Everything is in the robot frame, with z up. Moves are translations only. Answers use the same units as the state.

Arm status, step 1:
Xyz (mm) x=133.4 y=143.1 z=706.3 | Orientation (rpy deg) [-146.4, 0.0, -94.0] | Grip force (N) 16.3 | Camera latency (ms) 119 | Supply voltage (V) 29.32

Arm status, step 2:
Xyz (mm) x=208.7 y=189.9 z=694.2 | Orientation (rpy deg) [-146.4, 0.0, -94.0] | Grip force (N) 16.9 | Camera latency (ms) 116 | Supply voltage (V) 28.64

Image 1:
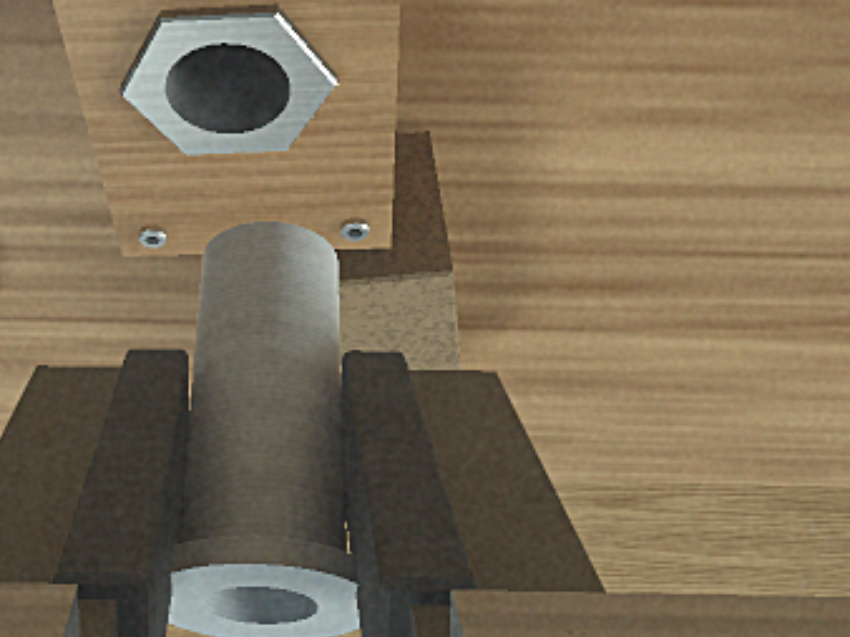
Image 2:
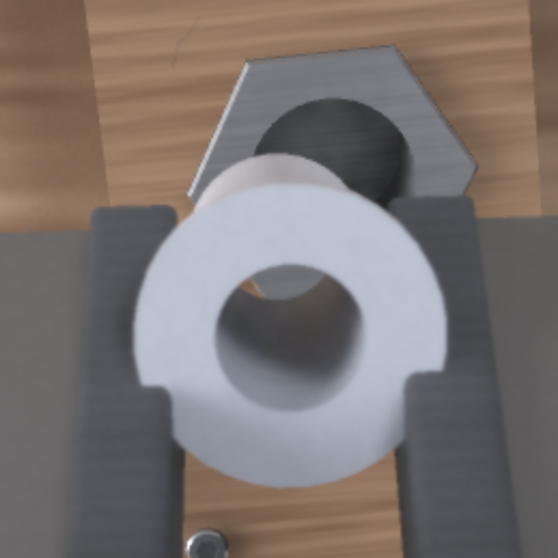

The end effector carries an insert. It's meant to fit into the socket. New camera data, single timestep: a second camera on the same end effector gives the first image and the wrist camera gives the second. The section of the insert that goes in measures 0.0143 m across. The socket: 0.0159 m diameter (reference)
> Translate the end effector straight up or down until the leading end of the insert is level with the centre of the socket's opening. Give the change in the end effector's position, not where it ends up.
x=0.0 y=0.0 z=-26.1

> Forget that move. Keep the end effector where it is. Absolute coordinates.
x=208.7 y=189.9 z=694.2

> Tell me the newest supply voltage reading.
28.64 V

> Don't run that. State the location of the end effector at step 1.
x=133.4 y=143.1 z=706.3
